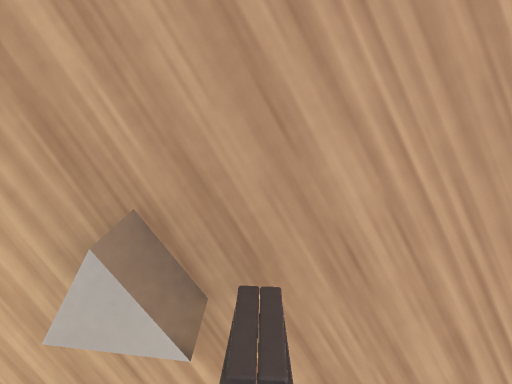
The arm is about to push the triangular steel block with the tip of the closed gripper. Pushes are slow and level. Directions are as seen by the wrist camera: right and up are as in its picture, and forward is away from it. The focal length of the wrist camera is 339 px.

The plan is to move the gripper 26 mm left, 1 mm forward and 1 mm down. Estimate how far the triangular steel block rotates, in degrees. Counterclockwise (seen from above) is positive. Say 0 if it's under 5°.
-23
